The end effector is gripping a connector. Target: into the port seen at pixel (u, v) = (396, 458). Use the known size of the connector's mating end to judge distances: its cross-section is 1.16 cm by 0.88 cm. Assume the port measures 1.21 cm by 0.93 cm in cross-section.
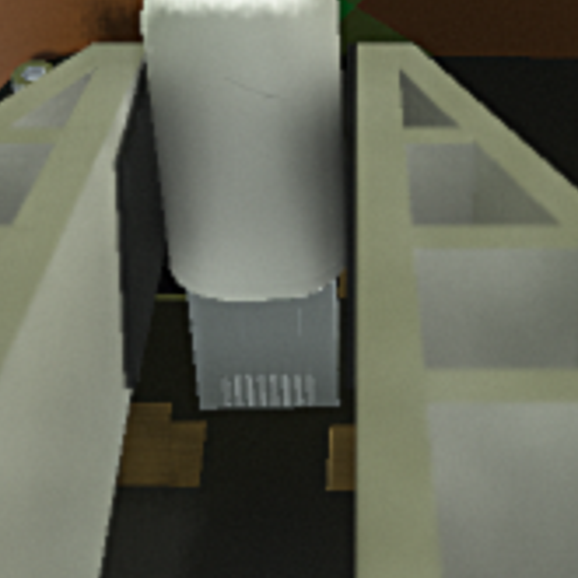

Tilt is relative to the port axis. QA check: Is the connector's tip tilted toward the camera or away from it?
The tip is tilted 6.2° toward the camera.
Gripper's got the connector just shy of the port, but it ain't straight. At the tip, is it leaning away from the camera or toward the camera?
Toward
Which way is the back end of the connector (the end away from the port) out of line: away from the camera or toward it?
Away from the camera
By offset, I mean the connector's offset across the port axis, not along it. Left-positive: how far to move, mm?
-11 mm
